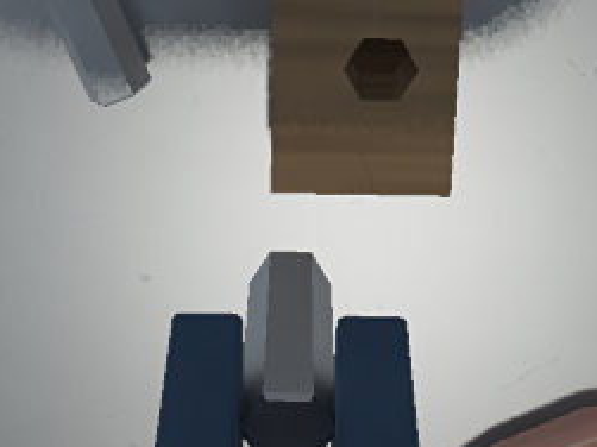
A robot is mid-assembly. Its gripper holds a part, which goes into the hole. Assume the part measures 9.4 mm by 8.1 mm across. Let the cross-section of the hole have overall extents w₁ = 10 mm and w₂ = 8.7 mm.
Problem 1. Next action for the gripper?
Shift the part 12.8 mm to the right and 14.5 mm nearer to the camera. Then guide it straight in.
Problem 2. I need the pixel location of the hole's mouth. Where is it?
[381, 70]
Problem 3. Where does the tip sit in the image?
[290, 281]
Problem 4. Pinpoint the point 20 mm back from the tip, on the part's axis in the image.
[288, 374]
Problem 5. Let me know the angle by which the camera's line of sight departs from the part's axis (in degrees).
28
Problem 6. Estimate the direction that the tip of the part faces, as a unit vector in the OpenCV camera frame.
[0.00, -0.34, 0.94]
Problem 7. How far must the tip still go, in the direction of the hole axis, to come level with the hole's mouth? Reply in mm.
30.2 mm
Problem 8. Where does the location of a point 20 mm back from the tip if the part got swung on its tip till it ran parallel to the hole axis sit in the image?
[288, 373]
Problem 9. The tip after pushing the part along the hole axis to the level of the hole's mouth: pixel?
[292, 177]
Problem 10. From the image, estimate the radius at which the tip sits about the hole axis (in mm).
19.4
